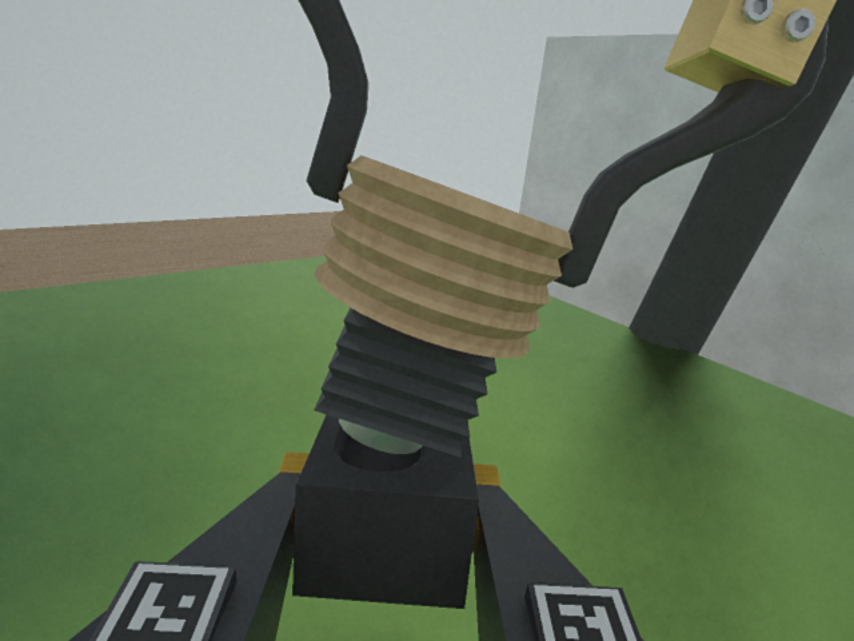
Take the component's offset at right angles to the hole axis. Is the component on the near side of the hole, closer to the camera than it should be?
Yes

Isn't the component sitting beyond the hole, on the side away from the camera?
No

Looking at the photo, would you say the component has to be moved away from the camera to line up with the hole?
Yes

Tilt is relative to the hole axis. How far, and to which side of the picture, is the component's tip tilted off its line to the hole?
14.6° to the left

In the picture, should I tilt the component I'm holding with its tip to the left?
No
